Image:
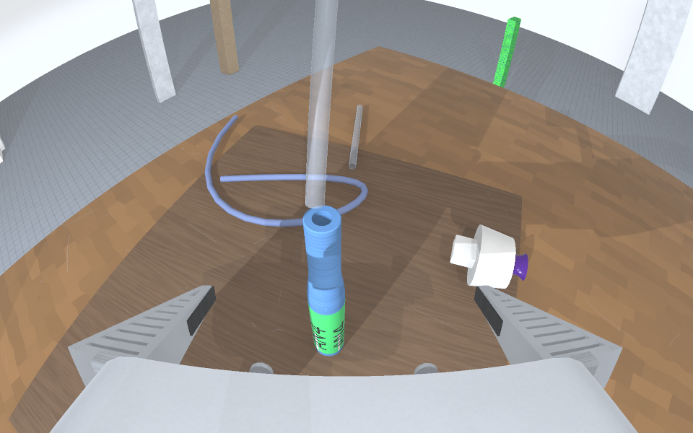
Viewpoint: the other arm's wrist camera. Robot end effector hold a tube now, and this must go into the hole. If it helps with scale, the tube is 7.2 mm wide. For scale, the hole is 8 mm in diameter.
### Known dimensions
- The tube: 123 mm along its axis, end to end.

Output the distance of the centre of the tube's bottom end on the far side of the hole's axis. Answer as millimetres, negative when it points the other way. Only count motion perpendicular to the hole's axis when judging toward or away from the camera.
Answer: 3.0
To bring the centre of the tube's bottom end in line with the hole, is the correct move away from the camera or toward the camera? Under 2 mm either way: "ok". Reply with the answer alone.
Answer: Toward
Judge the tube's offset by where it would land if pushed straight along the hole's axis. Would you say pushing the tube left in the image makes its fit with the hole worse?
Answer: Yes
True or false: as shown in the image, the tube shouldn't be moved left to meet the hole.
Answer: True
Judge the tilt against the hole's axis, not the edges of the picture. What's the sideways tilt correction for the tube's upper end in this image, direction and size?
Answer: Left, 5°
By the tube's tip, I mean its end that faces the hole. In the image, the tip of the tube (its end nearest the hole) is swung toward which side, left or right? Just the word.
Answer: left
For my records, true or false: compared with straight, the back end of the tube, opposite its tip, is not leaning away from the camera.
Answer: False
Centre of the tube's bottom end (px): (314, 204)
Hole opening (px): (322, 218)
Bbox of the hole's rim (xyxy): [311, 210, 332, 226]
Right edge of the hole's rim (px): (332, 217)
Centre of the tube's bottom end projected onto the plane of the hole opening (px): (315, 212)
